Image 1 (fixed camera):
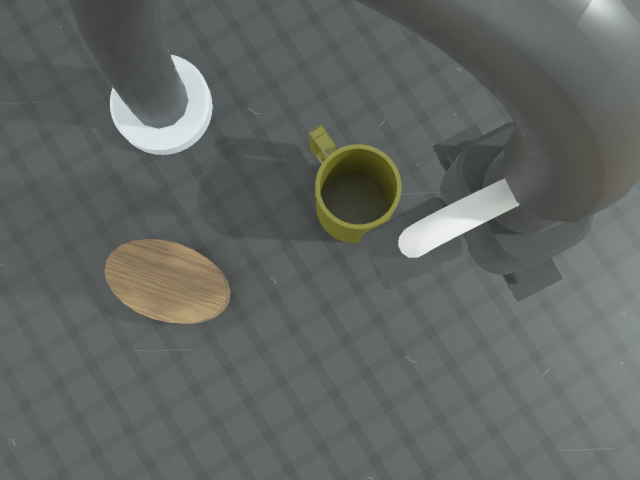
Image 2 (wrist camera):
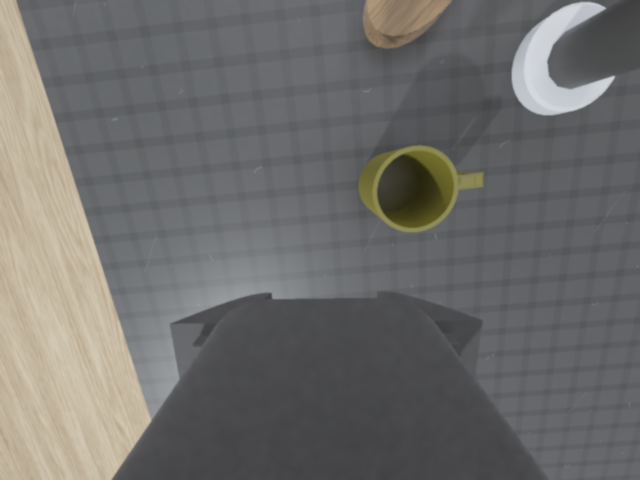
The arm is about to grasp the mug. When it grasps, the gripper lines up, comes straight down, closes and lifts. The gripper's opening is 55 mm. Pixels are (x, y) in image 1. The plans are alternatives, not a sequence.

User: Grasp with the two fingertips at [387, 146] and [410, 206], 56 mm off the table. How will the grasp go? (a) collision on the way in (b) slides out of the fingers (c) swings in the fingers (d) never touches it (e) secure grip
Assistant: b

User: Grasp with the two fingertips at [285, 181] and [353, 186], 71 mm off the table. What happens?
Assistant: It's held firmly, and lifts cleanly.

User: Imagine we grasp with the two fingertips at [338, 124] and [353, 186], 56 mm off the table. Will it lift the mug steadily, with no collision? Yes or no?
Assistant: Yes

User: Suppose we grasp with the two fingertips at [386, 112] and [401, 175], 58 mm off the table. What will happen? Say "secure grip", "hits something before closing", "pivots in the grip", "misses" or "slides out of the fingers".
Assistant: hits something before closing

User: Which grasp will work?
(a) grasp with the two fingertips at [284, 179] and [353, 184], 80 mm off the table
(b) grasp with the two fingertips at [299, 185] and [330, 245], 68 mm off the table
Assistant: (a)

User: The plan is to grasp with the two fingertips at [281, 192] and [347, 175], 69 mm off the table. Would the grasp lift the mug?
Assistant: Yes.
